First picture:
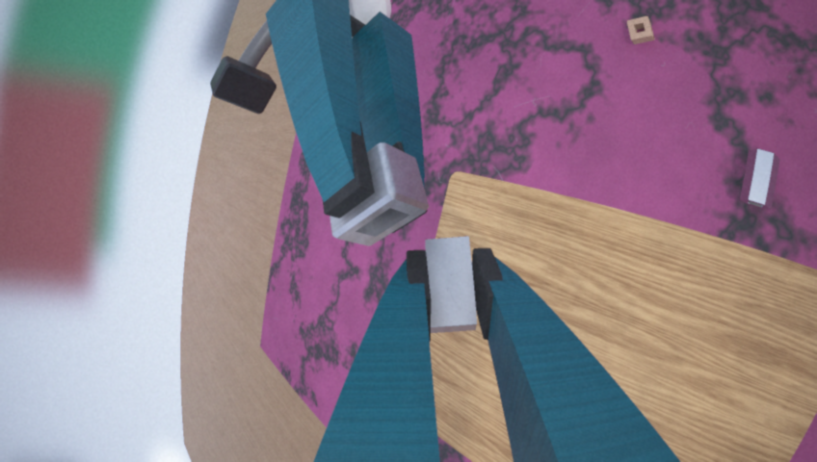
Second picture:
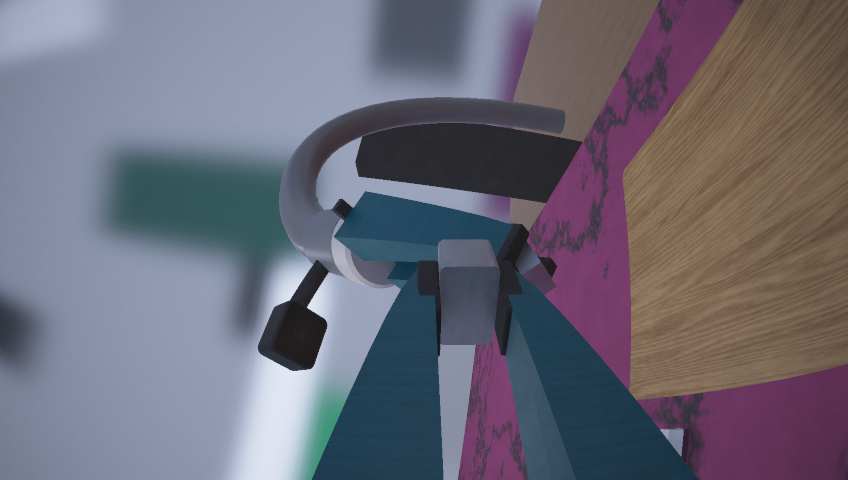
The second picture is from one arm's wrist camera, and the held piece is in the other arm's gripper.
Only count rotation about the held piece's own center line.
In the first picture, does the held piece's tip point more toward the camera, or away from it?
Away
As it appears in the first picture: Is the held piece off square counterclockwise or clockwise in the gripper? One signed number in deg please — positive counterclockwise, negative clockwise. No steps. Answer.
6
